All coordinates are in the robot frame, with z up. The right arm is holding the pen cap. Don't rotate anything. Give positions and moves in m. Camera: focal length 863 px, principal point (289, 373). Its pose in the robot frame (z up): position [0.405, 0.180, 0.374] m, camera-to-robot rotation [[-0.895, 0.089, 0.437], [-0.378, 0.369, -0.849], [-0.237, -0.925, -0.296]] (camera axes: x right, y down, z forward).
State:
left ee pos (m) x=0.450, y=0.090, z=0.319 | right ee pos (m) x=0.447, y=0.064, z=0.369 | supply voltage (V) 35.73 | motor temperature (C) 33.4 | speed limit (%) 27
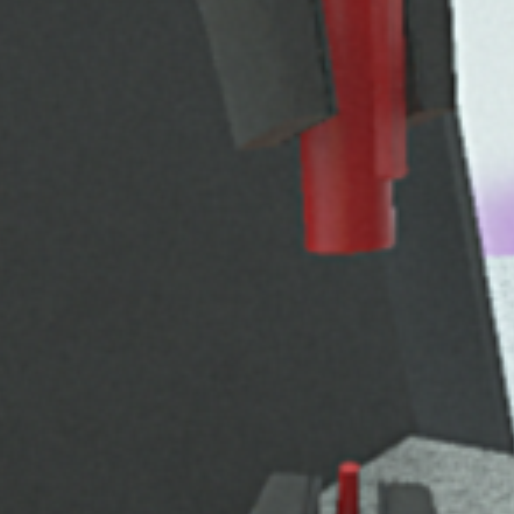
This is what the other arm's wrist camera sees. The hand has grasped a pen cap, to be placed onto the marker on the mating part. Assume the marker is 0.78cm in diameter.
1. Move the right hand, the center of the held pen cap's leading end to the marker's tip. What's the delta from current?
x=-0.003, y=0.025, z=-0.023

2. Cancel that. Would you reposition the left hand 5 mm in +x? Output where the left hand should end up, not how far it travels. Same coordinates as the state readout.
x=0.455, y=0.090, z=0.319
